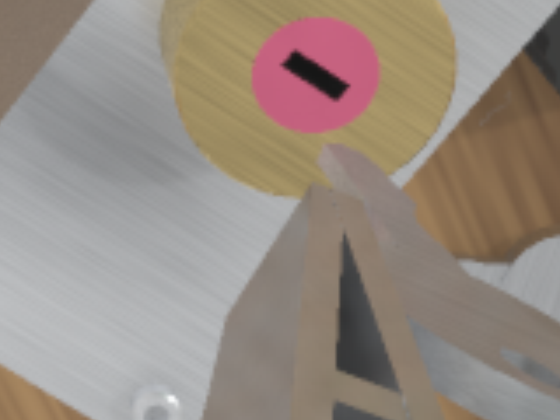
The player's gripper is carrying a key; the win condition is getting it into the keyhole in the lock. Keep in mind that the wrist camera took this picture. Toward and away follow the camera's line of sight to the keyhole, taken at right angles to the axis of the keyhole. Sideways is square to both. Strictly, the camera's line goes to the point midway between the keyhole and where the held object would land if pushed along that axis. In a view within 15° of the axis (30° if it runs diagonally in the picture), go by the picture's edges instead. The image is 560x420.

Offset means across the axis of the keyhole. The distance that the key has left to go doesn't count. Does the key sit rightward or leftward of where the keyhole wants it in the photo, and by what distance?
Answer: Leftward, 1 mm

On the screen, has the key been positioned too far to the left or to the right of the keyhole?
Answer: It has been positioned too far to the left.

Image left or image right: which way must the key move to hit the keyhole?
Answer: Image right

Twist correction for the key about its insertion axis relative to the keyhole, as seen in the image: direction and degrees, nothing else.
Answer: clockwise 12°

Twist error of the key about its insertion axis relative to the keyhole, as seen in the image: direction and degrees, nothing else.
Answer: counterclockwise 12°

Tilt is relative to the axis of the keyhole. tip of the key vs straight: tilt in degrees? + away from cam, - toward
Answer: +13°

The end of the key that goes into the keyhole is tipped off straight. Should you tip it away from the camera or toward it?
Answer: toward

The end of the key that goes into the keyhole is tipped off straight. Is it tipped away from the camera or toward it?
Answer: away
